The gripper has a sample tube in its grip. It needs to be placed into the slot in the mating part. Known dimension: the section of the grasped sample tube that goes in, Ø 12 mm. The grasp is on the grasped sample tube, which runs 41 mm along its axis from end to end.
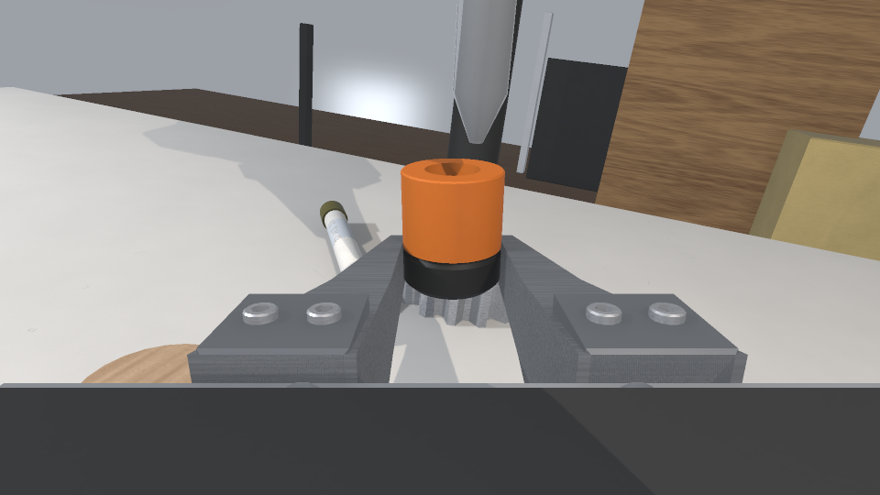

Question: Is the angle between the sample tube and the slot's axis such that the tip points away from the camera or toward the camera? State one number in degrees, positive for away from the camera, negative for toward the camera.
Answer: +1

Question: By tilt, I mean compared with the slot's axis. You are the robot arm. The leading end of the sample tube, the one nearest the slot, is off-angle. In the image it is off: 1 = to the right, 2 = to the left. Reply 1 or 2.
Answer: 2

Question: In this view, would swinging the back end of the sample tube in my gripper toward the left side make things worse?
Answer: No

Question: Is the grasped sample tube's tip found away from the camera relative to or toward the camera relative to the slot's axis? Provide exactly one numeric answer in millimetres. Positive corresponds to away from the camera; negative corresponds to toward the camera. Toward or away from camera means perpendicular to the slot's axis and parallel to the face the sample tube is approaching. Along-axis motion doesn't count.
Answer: -3.6

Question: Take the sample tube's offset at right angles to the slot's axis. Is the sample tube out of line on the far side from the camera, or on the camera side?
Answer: On the camera side, 3.6 mm.

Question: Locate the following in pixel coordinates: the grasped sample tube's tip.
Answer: (476, 142)

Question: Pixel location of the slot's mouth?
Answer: (452, 168)

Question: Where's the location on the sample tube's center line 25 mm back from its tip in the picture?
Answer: (485, 20)

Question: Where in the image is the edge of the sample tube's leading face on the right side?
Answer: (482, 142)

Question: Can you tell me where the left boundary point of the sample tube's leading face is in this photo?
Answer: (469, 142)

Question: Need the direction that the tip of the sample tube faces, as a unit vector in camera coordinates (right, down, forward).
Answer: [-0.05, 0.91, 0.40]

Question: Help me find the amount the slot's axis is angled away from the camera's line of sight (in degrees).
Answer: 77°

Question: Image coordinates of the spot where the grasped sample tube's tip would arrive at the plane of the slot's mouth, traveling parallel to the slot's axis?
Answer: (475, 172)
